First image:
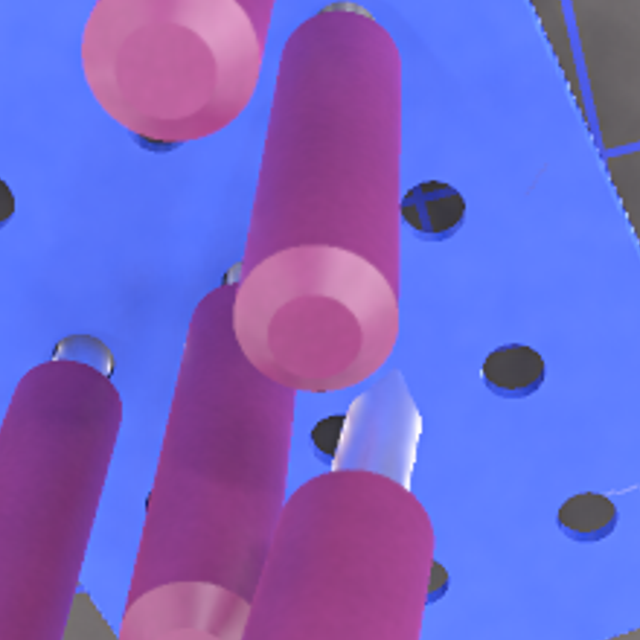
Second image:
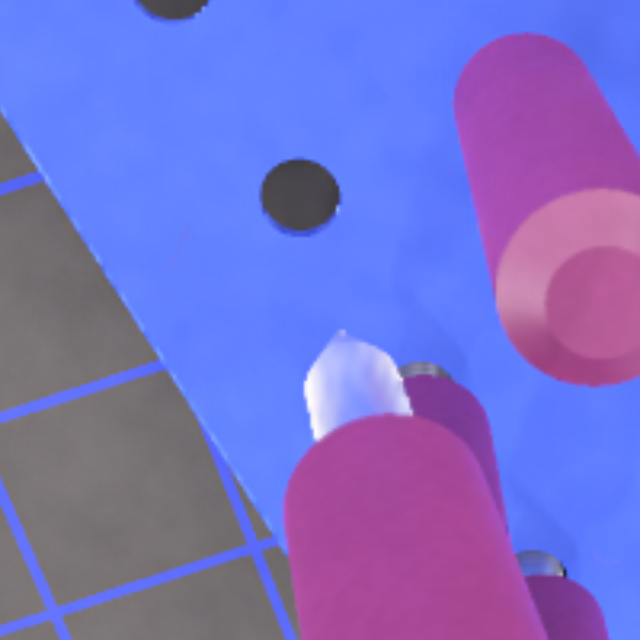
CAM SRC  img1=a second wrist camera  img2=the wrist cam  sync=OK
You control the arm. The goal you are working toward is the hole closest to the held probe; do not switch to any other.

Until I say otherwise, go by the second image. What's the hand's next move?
Tilt the held probe's rear end 6° to the left and 3° toward the top of the picture, pivoting on its tip. Move the held probe 3 mm to the left and 1 mm toward the top of the picture. Then slide it straight in.
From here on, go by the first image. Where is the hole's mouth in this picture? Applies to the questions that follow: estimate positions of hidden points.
[432, 211]
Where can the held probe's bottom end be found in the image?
[395, 373]
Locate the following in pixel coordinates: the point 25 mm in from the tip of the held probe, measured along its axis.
[348, 568]
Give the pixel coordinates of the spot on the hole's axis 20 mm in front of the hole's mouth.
[436, 323]
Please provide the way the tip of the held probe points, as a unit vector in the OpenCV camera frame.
[0.12, -0.44, 0.89]
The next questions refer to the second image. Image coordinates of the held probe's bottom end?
[339, 337]
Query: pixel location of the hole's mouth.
[299, 198]
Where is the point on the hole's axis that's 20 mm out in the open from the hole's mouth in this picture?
[290, 282]
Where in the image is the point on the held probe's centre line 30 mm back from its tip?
[409, 595]
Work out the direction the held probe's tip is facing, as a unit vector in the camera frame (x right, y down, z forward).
[-0.19, -0.34, 0.92]
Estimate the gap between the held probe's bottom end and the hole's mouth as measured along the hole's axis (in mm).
29 mm
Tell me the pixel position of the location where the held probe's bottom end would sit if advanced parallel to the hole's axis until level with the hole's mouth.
[343, 205]
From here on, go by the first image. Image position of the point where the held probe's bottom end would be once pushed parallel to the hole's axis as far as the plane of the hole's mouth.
[397, 203]
